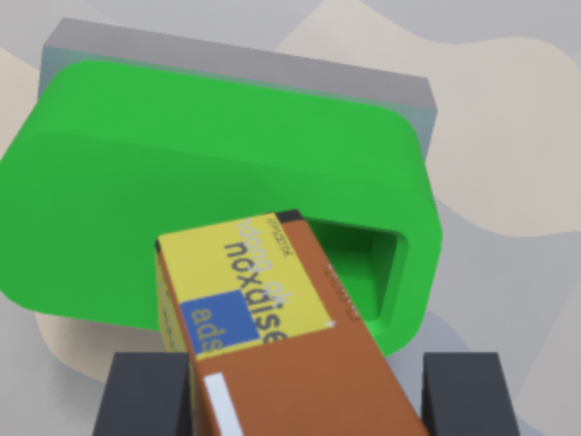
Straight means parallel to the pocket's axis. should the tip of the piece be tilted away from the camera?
yes

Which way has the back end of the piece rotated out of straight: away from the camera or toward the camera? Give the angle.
Away from the camera, 2.0°

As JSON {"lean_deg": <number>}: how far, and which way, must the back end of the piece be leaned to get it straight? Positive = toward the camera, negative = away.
{"lean_deg": 2.0}

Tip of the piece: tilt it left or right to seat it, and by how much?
Right by 19.1°

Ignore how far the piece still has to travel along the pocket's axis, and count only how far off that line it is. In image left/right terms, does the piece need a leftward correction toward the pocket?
No

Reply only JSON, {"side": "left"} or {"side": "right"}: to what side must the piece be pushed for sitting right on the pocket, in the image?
{"side": "right"}

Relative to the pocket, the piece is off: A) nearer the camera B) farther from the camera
A

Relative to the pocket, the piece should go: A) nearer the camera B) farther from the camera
B

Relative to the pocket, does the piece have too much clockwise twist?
No.
